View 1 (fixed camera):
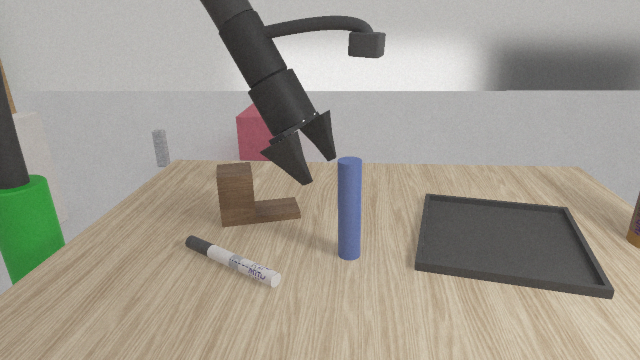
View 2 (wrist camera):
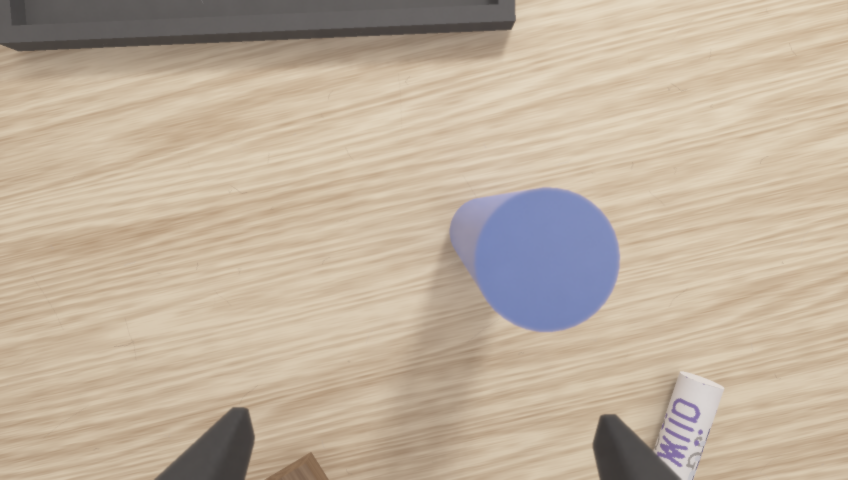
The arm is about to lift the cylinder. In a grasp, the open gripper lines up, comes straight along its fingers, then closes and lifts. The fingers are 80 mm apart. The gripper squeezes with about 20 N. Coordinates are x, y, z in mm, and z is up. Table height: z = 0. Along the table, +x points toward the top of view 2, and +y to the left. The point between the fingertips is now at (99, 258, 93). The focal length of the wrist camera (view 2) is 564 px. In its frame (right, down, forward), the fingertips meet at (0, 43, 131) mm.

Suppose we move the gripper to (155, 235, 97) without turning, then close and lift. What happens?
It's held firmly, and lifts cleanly.

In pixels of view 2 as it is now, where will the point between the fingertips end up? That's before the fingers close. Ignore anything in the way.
(526, 182)

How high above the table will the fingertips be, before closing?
97 mm

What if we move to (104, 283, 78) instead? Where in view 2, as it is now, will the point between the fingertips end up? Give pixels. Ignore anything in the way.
(325, 384)

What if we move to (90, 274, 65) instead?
(367, 419)
